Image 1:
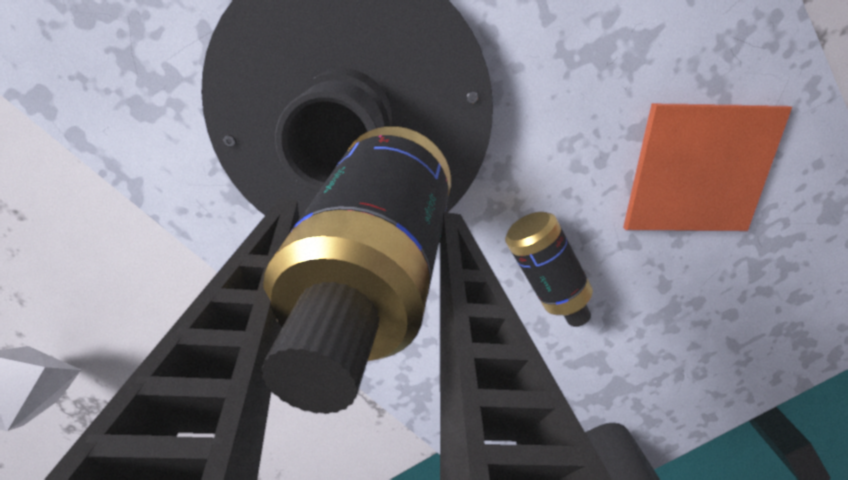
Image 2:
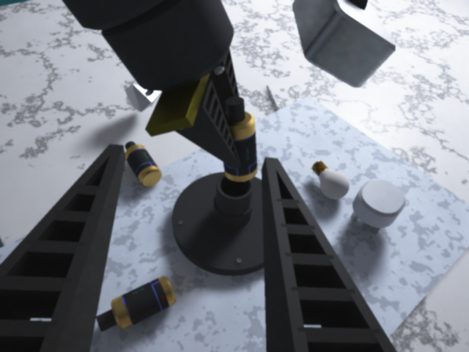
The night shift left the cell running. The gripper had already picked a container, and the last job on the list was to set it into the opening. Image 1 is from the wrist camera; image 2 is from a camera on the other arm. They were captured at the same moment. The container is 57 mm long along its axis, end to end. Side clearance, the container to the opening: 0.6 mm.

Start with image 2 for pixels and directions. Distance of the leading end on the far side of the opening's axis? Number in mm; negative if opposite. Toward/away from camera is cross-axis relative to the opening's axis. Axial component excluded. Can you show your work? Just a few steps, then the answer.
Image 2: leading end at (241, 173), opening at (234, 184)
Image 1: leading end at (398, 175), opening at (328, 144)
Let g be the gap along the axis, d the offset away from image 2's camera, and s the offset to the right in image 2
s ≈ 4.1 mm
In image 2 it looks 8.7 mm out along the axis: 0.64 g + 0.77 d - 0.01 s = 8.7
In image 1 it looks 16.0 mm across the axis (right is positive): -0.85 d - 0.53 s = 16.0
Solving: g = 39.4 mm, d = -21.4 mm
Answer: -21.4

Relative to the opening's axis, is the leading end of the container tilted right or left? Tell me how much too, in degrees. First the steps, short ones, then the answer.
Leading end at (241, 173)
50 mm back along its center line: (235, 110)
If it were straight, that would be at (247, 118)
The difference has a component of 12.6 px left
At about 1.62 px/mm, that's 12.6 / 1.62 = 7.8 mm
Its back end leans asin(7.8 / 50) = 9° that way, so its leading end points right
Answer: 9° right

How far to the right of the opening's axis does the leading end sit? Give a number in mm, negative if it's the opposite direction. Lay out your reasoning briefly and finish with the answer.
Leading end at (241, 173), opening at (234, 184)
Gap along the axis ≈ 39.2 mm
Pushed straight in, it lands at (237, 205)
Its miss has a component of 4.9 px right
Scale that way ≈ 1.21 px/mm
Offset = 4.9 / 1.21 = 4.0 mm
Answer: 4.0

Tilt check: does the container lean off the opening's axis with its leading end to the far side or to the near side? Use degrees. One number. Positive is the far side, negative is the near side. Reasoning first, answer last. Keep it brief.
If it were straight, the container would be seen about 42° from end-on
It's seen about 52° from end-on
Its back end leans 52 - 42 = 10° to the far side, so its leading end points to the near side
Answer: -10

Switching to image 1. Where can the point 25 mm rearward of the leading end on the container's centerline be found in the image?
(371, 237)

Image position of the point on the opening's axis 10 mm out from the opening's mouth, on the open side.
(322, 153)

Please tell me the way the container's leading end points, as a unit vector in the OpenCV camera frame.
[0.14, -0.55, 0.82]

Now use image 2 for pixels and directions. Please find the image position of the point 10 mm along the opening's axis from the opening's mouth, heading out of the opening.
(235, 176)

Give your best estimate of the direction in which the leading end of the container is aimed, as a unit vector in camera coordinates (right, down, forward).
[0.09, 0.78, 0.62]

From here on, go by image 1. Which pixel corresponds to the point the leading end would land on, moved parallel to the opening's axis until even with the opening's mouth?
(400, 135)

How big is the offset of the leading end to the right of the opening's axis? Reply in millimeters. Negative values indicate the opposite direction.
21.6
